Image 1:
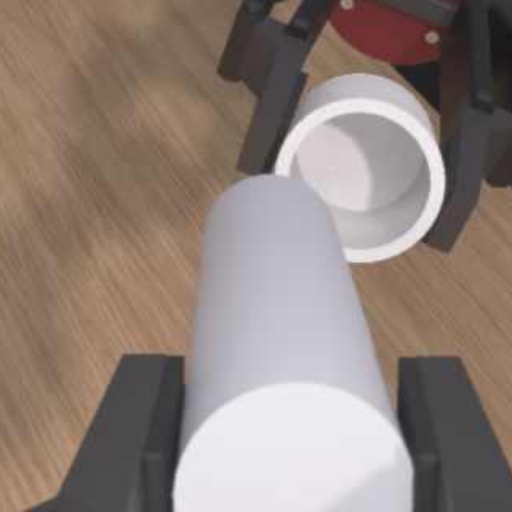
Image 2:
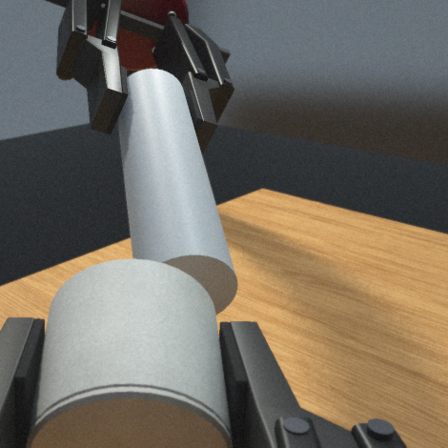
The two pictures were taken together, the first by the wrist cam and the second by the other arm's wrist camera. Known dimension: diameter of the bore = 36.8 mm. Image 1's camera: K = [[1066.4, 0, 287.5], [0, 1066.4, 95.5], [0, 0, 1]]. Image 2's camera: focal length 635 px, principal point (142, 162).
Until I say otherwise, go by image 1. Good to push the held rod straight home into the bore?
No. Swing the held rod's back end 6 deg left and 2 deg away from the camera, pivoting on its tip. Shift the held rod 0.020 m right and 0.010 m towards the camera. Then push it straight in.
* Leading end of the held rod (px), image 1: (270, 239)
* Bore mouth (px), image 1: (359, 181)
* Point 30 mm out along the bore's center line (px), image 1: (359, 216)
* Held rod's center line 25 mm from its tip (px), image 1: (273, 273)
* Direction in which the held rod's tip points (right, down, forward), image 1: [-0.05, -0.16, 0.99]
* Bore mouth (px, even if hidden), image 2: (132, 322)
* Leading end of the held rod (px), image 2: (187, 291)
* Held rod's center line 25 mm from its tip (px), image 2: (176, 235)
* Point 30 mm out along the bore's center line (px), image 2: (133, 247)
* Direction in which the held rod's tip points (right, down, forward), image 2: [0.09, 0.59, -0.80]
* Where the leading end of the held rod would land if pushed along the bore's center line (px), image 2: (193, 360)
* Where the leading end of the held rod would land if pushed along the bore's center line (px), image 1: (278, 207)
